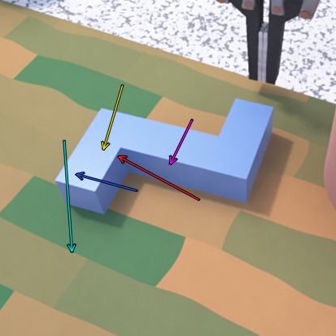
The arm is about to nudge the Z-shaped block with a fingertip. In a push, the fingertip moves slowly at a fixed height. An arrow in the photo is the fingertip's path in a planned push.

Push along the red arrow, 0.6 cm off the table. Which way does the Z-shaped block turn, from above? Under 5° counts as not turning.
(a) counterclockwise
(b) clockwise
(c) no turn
b
